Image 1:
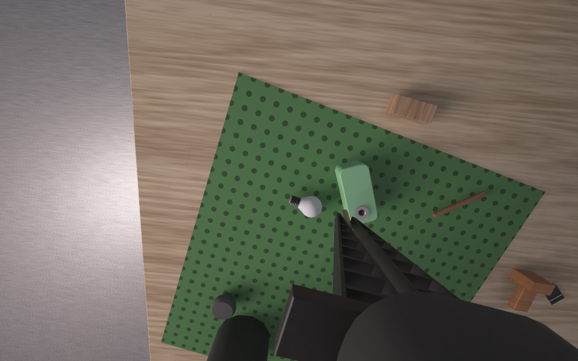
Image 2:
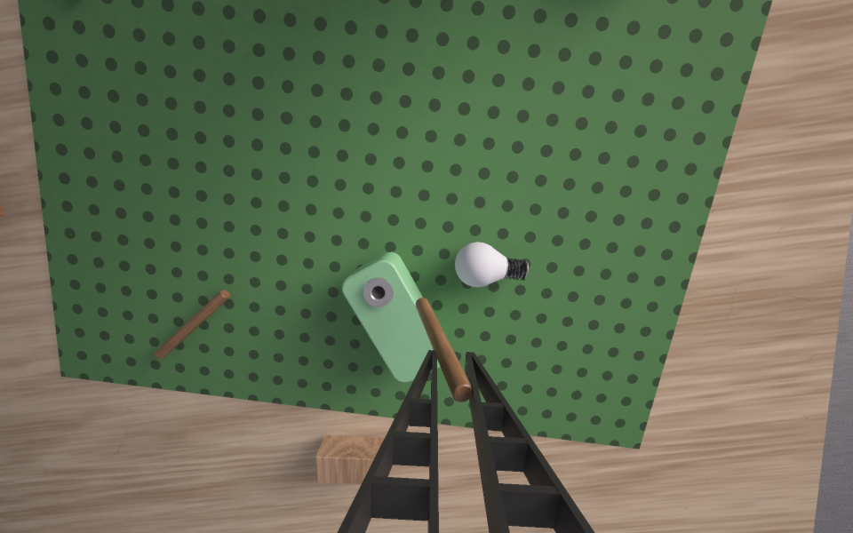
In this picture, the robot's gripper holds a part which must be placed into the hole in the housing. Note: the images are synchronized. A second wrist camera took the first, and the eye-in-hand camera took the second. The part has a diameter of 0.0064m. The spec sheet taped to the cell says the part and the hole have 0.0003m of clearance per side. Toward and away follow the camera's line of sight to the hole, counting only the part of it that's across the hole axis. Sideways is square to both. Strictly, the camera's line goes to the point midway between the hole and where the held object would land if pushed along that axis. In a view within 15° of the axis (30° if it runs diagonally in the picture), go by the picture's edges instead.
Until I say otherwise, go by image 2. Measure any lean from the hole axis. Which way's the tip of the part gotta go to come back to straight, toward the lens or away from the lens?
Away

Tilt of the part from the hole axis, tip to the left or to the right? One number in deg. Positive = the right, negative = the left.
-15
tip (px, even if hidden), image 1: (344, 212)
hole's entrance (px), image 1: (361, 212)
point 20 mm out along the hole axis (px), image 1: (367, 220)
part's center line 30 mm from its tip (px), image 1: (346, 219)
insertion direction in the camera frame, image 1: [0.01, -0.24, 0.97]
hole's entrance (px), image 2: (378, 293)
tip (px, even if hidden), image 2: (421, 303)
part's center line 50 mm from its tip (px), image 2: (451, 367)
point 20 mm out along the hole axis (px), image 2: (370, 305)
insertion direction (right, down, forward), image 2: [0.02, -0.20, 0.98]
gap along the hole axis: 13.9 mm
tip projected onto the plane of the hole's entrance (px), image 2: (422, 295)
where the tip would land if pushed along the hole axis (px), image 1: (341, 207)
